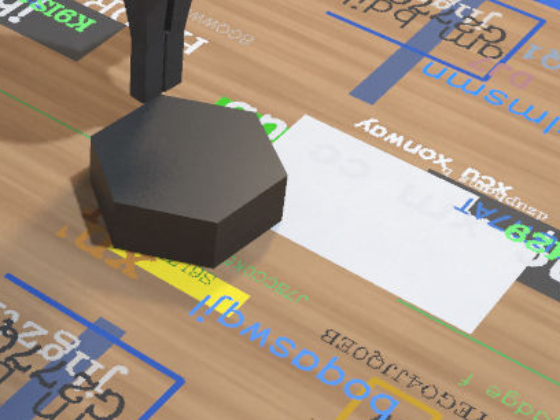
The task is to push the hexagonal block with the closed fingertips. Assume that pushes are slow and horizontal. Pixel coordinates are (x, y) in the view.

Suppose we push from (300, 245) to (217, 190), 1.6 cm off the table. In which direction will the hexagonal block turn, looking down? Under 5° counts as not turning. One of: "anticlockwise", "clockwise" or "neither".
neither
